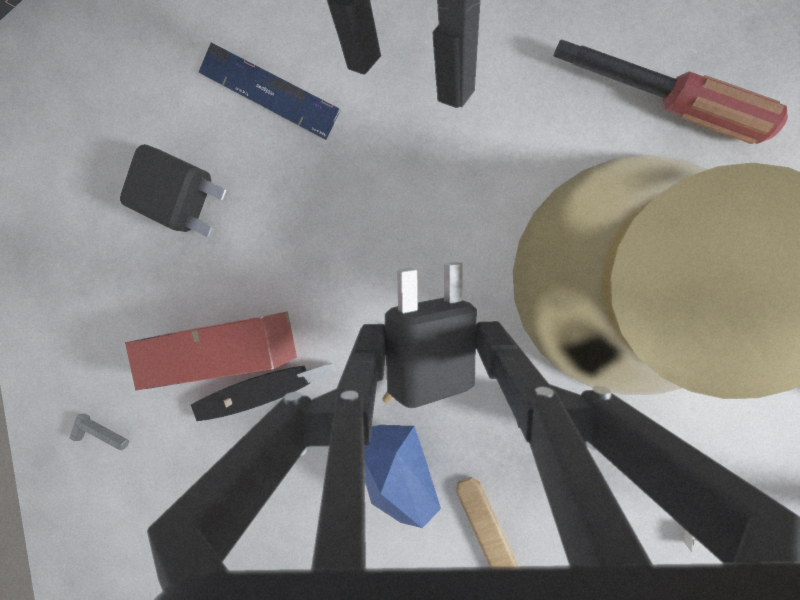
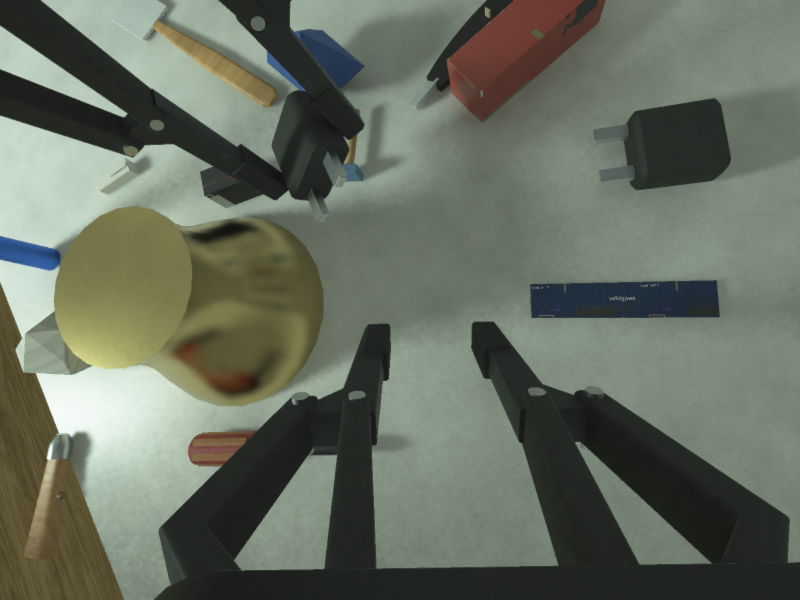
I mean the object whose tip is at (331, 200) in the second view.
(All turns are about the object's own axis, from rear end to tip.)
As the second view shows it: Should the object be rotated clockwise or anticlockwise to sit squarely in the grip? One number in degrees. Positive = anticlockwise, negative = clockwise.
-30

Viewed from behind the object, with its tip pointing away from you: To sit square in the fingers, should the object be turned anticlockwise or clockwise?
anticlockwise

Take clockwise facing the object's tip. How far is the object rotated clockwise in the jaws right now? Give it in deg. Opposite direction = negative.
-30

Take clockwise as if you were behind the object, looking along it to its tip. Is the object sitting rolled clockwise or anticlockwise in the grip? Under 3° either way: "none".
clockwise
